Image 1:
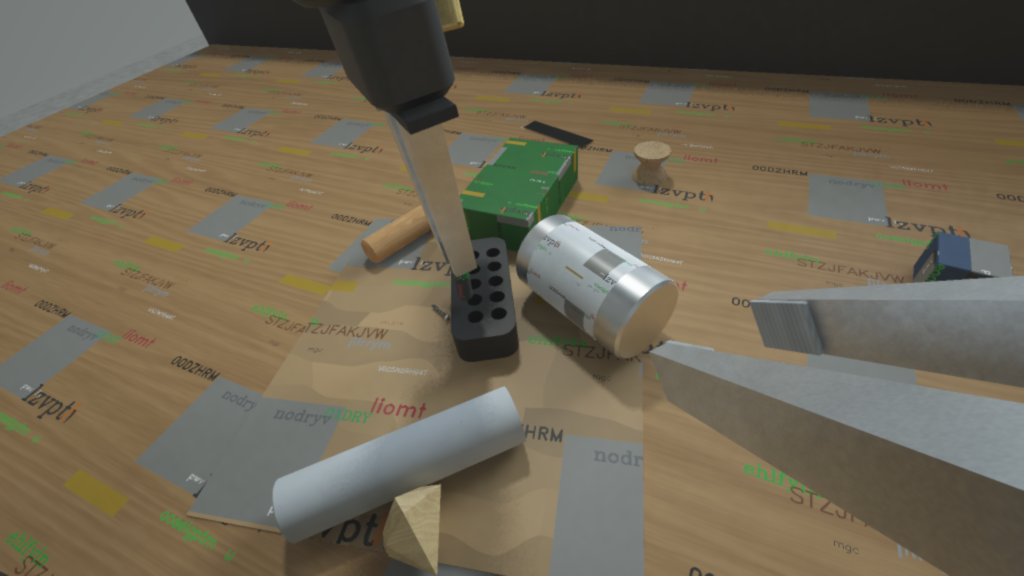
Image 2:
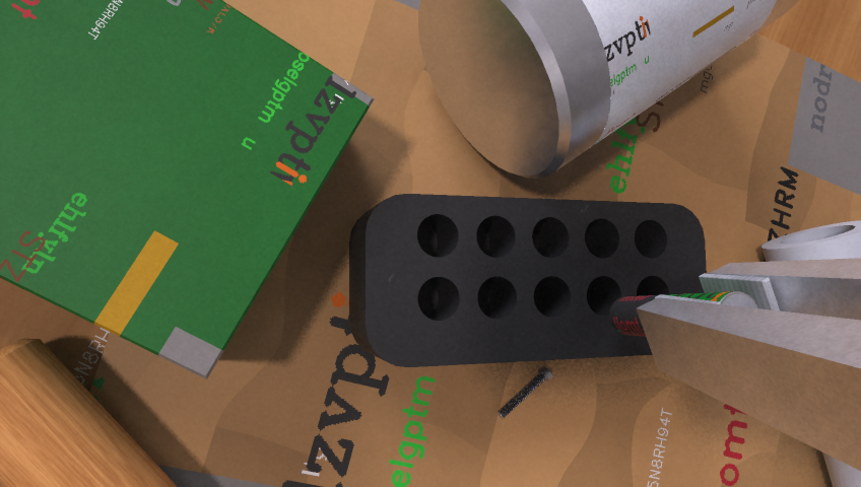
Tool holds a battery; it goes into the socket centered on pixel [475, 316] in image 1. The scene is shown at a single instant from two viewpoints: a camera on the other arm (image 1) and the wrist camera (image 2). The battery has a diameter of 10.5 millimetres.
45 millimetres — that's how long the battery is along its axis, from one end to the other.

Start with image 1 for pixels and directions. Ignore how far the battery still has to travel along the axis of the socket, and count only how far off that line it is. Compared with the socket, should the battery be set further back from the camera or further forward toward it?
Further forward
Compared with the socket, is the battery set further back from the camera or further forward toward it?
Further back
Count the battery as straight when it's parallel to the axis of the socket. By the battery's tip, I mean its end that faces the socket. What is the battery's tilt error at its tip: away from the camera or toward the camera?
The tip is off by 5° toward the camera.
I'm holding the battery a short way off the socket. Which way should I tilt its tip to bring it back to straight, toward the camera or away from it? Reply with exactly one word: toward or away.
away
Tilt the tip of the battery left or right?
Right
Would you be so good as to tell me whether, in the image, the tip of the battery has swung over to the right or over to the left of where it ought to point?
It has swung 3° over to the left.
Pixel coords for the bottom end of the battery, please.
(465, 295)
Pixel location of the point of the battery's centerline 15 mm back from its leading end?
(462, 279)
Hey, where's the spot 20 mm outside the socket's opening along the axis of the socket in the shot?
(470, 297)
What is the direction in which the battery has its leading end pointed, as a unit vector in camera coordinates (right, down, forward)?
[0.08, 0.77, 0.63]
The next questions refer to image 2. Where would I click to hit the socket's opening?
(653, 295)
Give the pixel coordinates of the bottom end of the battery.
(626, 315)
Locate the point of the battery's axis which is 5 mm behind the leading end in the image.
(636, 315)
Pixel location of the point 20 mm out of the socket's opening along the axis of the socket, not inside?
(703, 295)
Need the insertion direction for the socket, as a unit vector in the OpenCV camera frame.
[-0.29, 0.08, 0.95]
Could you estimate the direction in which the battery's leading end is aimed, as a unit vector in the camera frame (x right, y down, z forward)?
[-0.20, 0.11, 0.97]
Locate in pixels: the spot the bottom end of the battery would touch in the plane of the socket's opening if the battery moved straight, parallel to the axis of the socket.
(610, 314)
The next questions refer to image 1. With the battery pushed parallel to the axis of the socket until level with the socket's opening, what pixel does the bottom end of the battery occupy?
(467, 302)
